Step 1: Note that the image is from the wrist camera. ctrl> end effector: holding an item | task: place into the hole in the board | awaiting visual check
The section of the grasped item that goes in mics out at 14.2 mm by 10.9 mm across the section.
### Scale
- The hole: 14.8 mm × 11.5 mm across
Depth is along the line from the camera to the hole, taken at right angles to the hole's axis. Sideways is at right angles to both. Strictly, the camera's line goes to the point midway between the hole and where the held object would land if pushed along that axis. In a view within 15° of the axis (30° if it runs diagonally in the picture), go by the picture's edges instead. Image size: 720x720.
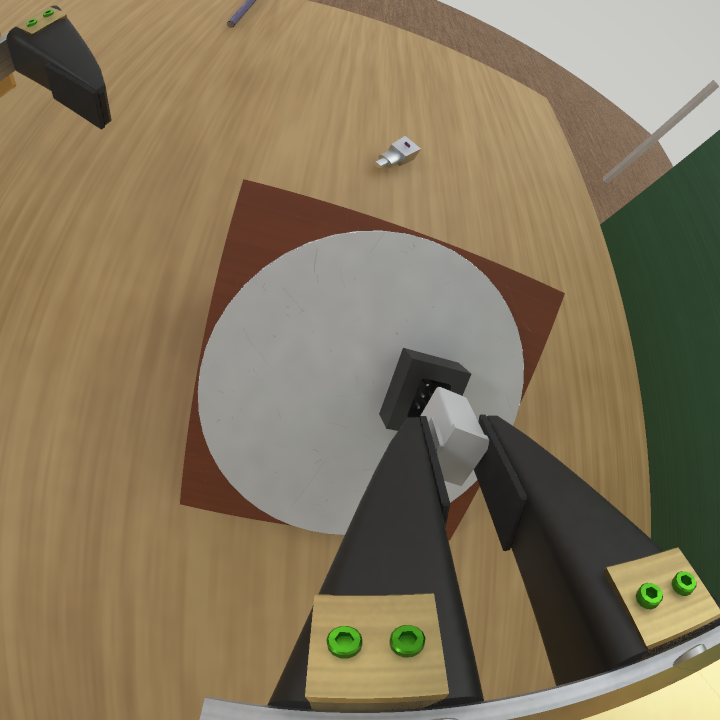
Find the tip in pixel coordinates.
(441, 410)

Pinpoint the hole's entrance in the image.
(429, 401)

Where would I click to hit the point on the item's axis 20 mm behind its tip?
(455, 448)

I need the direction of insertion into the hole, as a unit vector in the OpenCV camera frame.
[-0.18, -0.34, 0.92]

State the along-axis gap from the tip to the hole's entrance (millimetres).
10.2 mm

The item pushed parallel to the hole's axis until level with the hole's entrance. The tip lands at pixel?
(430, 396)

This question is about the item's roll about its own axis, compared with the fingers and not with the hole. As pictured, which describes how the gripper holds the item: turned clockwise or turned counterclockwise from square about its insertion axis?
It's held turned clockwise from square.

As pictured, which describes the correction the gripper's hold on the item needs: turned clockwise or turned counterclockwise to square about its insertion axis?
It needs to be turned counterclockwise.

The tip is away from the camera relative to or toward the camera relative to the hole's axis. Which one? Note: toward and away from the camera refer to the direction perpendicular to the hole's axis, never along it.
Toward

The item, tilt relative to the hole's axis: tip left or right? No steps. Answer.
Right

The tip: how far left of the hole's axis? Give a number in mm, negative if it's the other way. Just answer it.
-1.3

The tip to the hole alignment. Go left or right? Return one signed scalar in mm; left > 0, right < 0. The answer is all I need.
1.3
